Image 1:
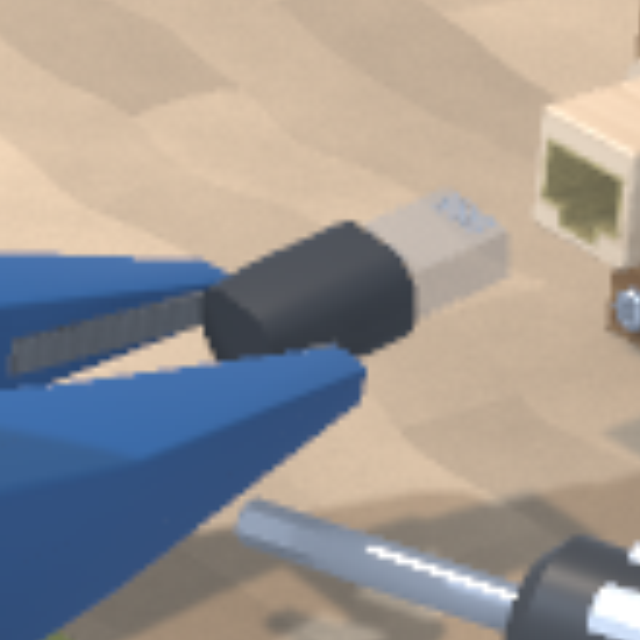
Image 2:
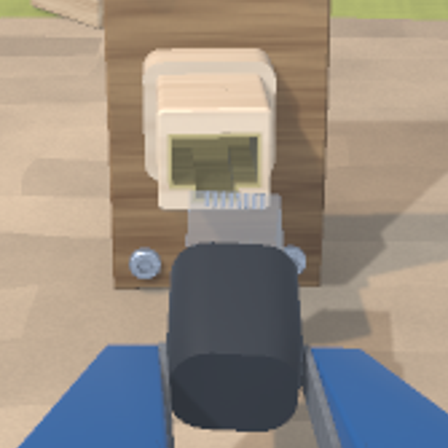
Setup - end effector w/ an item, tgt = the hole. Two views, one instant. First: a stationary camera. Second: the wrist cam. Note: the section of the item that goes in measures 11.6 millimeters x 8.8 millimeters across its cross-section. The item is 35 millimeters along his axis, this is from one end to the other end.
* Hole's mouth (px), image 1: (582, 189)
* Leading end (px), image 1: (479, 230)
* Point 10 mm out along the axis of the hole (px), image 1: (520, 209)
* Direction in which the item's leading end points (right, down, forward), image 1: [0.79, -0.36, 0.49]
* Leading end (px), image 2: (233, 212)
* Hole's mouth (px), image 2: (214, 161)
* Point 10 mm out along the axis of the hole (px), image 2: (218, 188)
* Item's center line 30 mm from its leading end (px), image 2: (234, 362)
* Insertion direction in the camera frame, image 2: [0.07, -0.46, 0.89]
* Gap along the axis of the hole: 0.018 m
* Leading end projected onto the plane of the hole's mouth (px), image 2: (225, 161)
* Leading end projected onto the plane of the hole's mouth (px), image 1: (590, 193)
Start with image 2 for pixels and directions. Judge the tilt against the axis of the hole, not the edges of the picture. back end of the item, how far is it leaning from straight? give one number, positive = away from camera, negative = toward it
+8°
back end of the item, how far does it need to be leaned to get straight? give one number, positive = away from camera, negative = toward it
-8°
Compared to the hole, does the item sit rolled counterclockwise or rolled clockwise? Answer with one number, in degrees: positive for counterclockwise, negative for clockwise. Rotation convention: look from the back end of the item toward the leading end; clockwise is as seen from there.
-3
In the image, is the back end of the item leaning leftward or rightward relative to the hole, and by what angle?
Leftward, 4°
